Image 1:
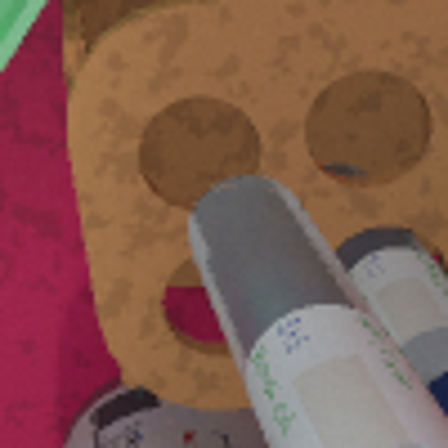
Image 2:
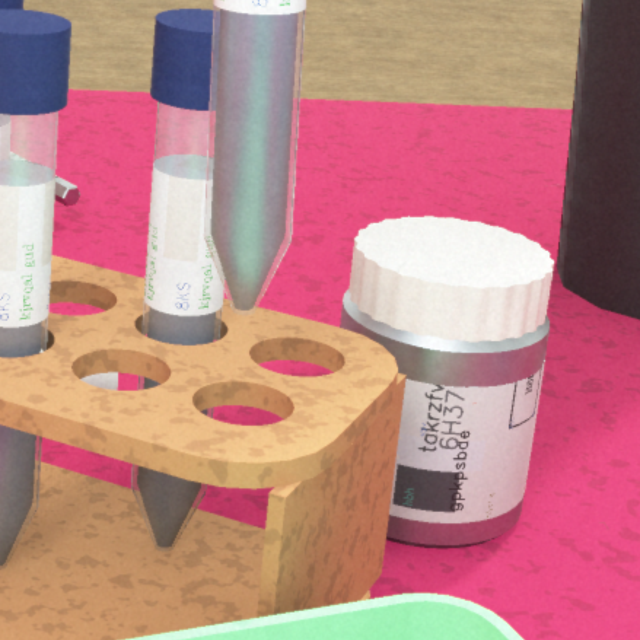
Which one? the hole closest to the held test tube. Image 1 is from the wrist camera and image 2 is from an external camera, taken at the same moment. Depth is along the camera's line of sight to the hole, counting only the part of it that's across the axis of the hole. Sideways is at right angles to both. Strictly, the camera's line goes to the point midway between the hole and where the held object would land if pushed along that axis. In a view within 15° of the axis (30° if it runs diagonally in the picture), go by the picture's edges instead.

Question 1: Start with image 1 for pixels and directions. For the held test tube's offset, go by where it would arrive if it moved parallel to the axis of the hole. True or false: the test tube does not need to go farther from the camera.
True
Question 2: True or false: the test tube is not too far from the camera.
False
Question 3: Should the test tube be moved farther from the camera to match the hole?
No
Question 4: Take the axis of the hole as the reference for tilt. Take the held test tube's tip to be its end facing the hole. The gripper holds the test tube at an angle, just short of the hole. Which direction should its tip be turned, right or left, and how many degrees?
Right, 2 degrees
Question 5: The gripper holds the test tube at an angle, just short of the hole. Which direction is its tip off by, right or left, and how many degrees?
Left, 2 degrees
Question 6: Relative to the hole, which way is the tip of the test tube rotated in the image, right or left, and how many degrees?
Left, 2 degrees
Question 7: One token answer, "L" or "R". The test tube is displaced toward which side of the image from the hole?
R
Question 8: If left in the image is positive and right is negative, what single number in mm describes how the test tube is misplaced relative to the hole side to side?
-1.7 mm
